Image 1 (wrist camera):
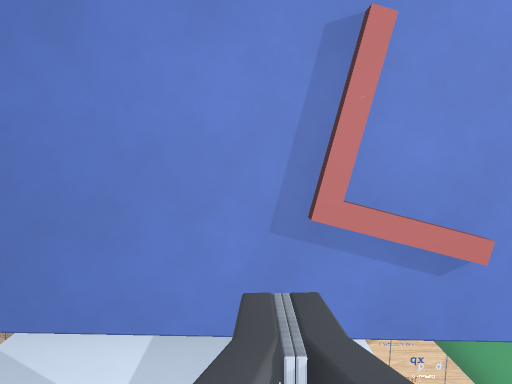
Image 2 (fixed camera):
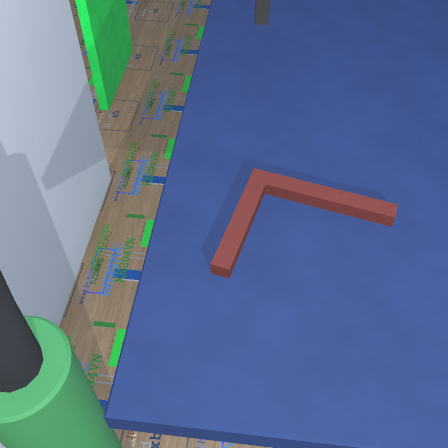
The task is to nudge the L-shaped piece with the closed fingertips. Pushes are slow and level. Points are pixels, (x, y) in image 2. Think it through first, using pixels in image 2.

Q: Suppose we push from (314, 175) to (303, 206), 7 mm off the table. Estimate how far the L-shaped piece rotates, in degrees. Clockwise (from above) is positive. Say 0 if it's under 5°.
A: Center of mass: (287, 209)
Looking along the push, its line passes 15 mm left of the center of mass.
Pushing on the left turns it clockwise.
Answer: 11
